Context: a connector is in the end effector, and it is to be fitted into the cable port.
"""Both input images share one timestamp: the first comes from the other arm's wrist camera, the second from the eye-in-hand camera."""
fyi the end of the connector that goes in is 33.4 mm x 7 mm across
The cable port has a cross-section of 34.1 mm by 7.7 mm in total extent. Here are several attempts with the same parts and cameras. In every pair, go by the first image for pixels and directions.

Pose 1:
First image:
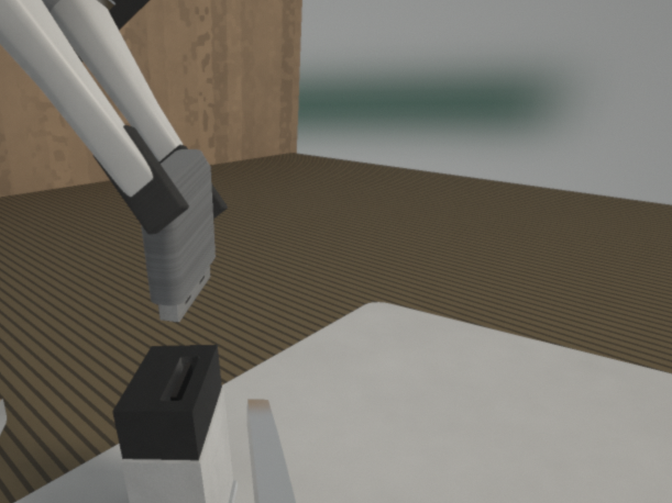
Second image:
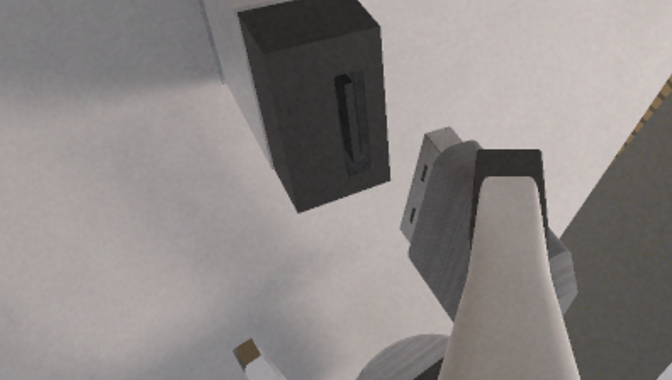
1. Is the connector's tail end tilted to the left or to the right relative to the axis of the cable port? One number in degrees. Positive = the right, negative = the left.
+2
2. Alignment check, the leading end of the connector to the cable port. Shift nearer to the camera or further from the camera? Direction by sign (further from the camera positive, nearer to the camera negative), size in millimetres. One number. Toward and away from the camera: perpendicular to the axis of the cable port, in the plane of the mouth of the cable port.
-2.3
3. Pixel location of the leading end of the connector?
(186, 297)
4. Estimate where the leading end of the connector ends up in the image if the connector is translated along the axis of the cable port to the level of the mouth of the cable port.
(196, 372)

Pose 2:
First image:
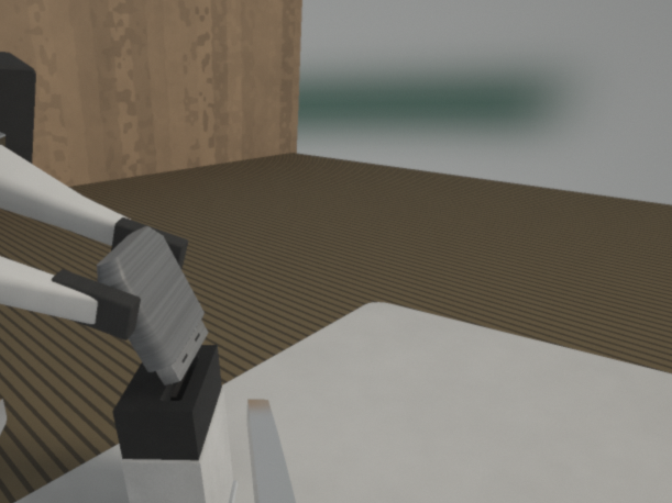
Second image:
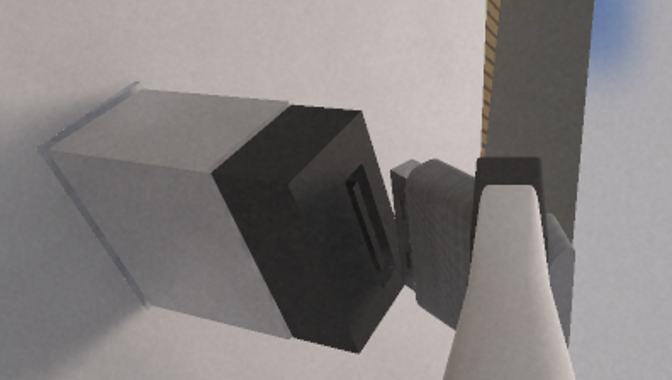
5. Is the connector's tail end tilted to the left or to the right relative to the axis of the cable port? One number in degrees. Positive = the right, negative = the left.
-20
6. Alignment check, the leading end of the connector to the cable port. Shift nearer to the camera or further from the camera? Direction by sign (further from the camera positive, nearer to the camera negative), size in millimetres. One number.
+0.7
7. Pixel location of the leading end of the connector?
(187, 358)
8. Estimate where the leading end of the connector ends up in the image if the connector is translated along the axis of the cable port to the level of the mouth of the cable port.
(190, 376)

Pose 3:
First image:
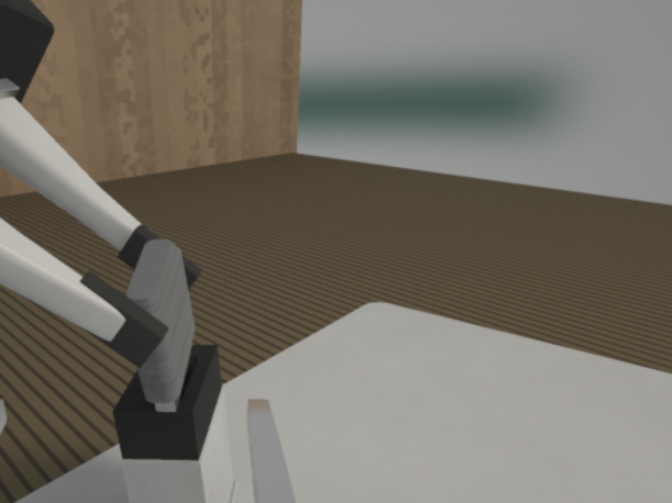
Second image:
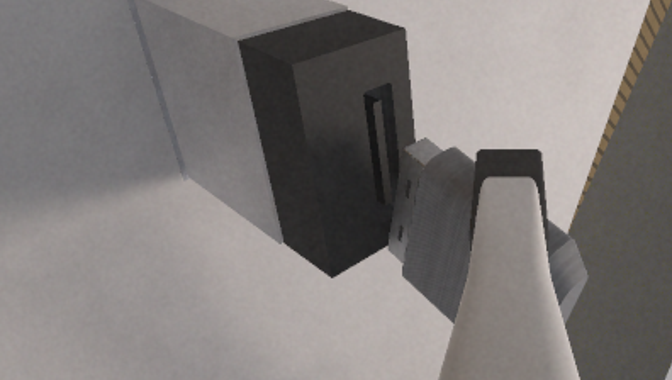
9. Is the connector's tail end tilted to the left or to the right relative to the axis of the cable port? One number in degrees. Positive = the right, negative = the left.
-3
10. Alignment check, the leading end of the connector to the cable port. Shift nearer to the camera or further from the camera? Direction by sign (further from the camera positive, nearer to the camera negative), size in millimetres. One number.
+8.7
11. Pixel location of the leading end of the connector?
(175, 376)
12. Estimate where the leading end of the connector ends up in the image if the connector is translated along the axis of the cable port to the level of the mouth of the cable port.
(177, 388)
